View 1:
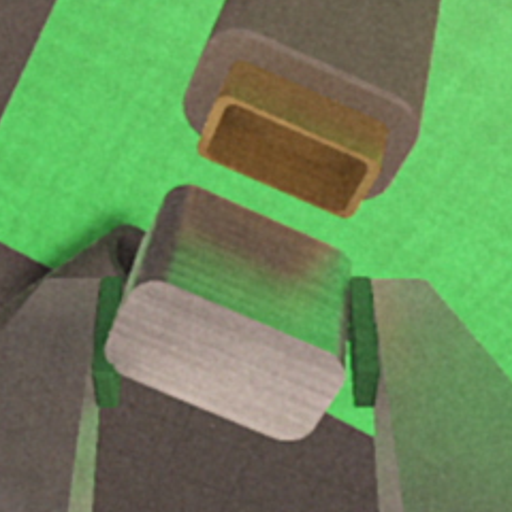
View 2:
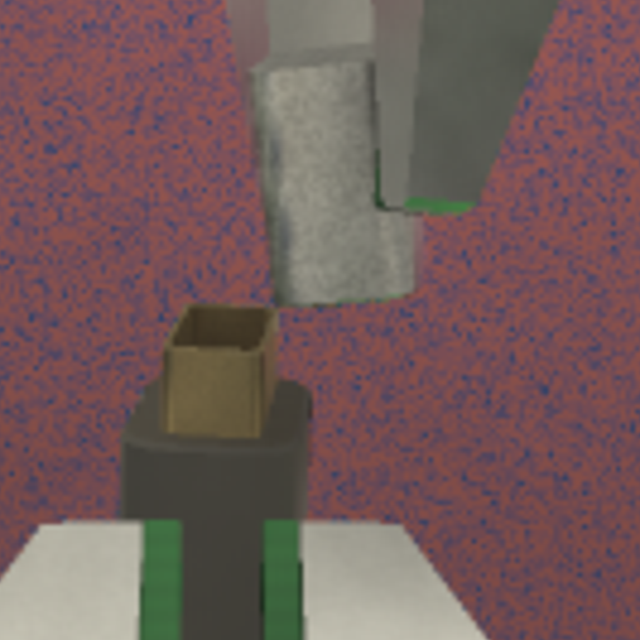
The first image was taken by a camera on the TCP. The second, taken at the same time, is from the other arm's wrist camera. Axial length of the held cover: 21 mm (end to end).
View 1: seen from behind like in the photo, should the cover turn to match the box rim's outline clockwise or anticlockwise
anticlockwise
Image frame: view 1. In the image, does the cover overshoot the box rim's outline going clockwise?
Yes.
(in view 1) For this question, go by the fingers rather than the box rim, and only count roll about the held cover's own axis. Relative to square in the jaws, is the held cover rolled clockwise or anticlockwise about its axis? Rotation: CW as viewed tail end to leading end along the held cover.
Clockwise
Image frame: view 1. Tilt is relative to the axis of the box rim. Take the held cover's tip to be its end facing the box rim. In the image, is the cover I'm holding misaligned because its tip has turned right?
No
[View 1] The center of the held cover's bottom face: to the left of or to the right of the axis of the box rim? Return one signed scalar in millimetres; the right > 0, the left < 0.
-1
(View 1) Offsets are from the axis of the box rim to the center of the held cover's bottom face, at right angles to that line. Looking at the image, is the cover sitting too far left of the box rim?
Yes
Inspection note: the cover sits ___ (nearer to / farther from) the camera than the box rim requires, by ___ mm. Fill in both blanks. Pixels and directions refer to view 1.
Farther from, 13 mm
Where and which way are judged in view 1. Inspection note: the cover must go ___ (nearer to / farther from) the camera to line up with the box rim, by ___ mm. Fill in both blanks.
Nearer to, 13 mm
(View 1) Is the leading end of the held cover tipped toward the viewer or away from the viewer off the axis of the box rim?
Away
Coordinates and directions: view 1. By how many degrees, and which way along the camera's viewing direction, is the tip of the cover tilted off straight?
8° away from the camera
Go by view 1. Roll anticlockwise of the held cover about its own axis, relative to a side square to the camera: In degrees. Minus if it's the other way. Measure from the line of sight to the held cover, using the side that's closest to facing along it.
-14
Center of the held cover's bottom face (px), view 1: [246, 258]
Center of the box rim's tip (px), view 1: [286, 159]
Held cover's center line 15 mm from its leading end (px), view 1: [231, 329]
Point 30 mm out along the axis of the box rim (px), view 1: [236, 328]
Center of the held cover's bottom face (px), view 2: [353, 280]
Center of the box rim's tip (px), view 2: [222, 326]
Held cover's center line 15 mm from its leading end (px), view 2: [337, 124]
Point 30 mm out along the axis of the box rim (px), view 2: [233, 12]
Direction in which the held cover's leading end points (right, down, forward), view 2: [0.12, 0.95, 0.30]
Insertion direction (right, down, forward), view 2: [-0.03, 0.94, 0.34]
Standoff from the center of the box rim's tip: 5 mm
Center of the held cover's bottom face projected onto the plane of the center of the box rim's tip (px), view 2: [350, 332]
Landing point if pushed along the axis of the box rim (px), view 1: [254, 233]
